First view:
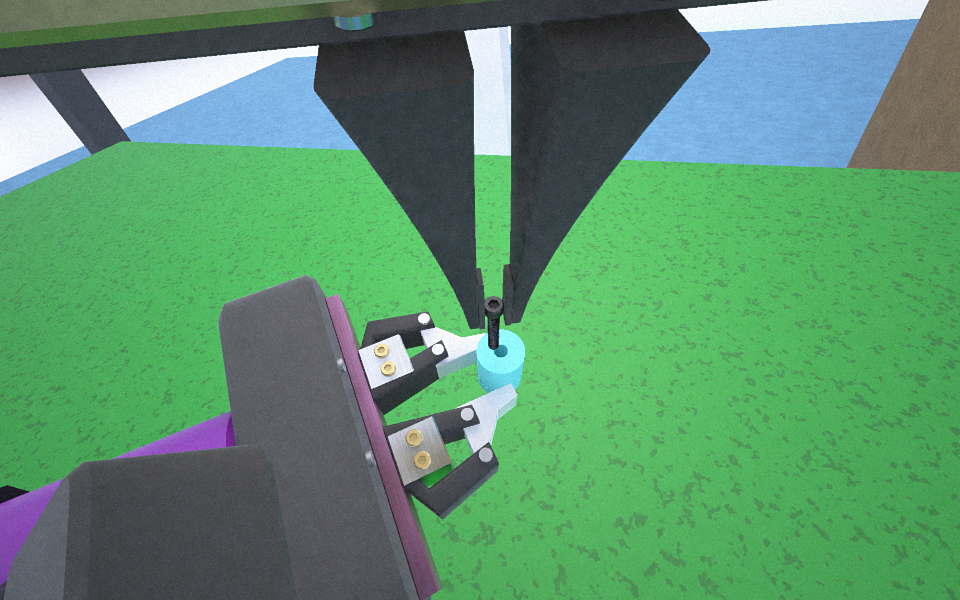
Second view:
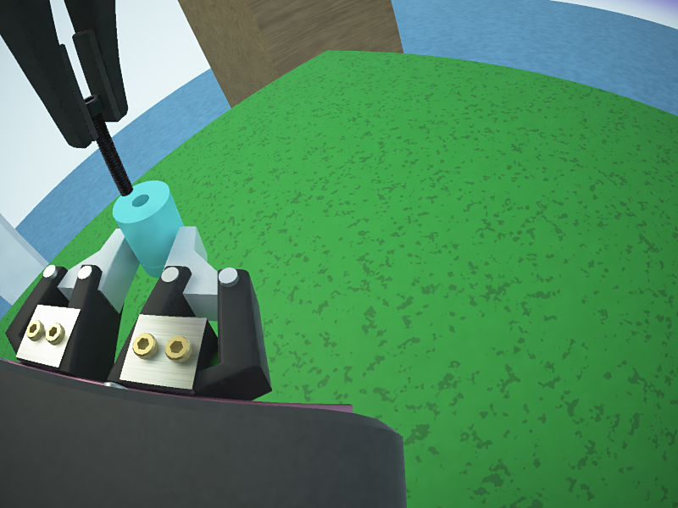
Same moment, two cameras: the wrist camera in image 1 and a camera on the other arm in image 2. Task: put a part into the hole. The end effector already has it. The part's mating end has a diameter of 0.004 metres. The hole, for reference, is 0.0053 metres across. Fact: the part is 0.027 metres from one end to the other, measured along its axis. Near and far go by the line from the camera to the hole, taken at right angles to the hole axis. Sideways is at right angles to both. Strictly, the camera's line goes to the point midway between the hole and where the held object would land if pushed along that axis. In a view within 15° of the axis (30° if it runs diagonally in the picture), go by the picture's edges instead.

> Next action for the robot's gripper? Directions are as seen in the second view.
Move the part 2 mm right and 1 mm away from the camera. Then slide it straight in.

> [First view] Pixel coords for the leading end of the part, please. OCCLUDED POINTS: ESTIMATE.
[493, 345]

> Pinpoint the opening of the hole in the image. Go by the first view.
[500, 350]

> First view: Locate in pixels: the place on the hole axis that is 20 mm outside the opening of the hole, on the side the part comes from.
[502, 324]

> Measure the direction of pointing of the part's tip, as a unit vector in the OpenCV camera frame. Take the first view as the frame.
[0.03, 0.53, 0.85]

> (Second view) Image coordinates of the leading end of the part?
[127, 191]

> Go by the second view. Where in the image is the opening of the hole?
[140, 200]

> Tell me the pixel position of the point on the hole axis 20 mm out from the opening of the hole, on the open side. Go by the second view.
[114, 139]

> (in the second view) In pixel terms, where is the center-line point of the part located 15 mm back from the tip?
[105, 144]

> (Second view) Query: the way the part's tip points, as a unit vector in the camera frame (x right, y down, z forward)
[0.00, 0.65, 0.76]

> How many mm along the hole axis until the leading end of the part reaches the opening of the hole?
5 mm

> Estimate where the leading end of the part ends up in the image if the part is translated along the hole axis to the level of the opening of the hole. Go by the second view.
[134, 207]

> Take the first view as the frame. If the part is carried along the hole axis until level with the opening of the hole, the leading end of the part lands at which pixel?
[493, 351]
